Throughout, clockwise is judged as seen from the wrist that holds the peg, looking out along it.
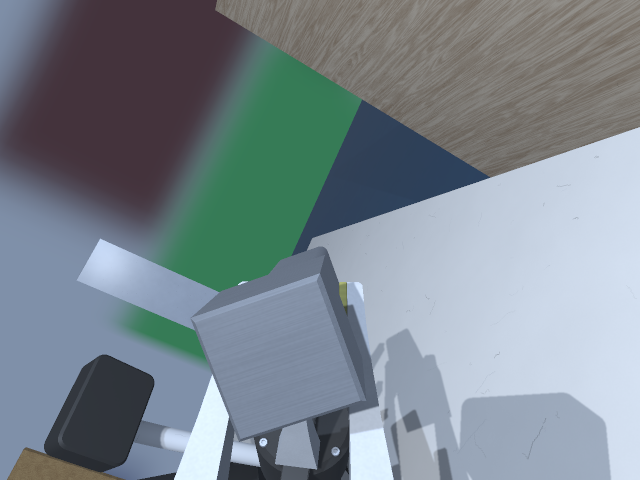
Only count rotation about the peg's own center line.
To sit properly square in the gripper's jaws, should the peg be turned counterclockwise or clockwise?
Clockwise
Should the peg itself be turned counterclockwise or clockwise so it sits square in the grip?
Clockwise
